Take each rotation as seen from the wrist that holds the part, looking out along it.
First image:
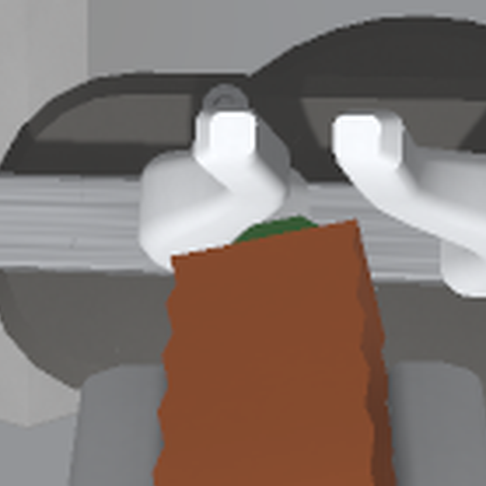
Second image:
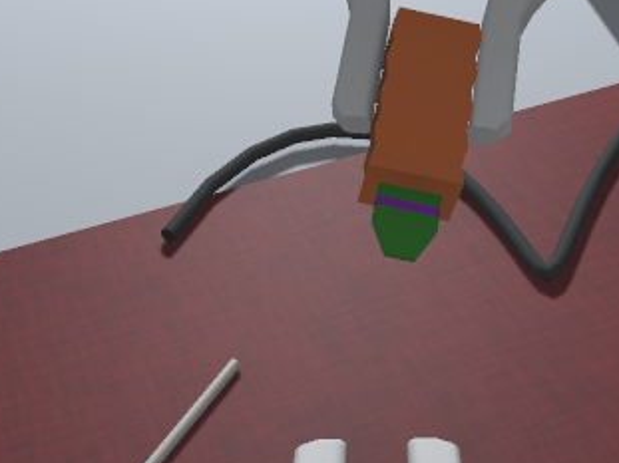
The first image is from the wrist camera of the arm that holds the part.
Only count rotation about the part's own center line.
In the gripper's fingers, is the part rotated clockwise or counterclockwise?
Counterclockwise
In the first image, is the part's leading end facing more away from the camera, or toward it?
Away
